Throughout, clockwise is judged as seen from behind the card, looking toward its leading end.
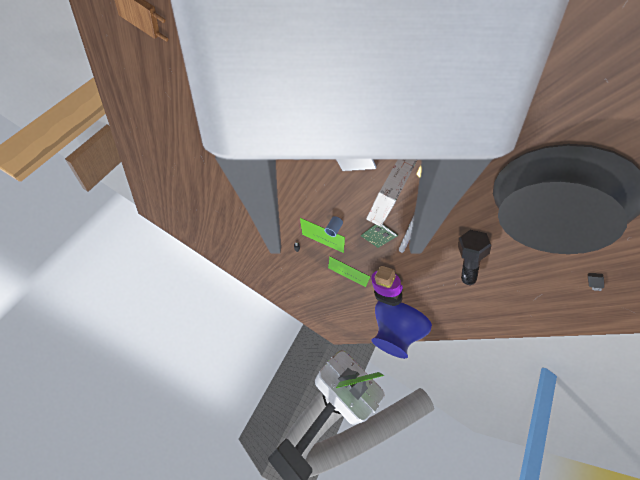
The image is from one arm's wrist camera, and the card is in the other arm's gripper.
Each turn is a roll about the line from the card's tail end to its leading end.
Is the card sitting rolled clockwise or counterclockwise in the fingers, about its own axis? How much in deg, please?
counterclockwise, 31°
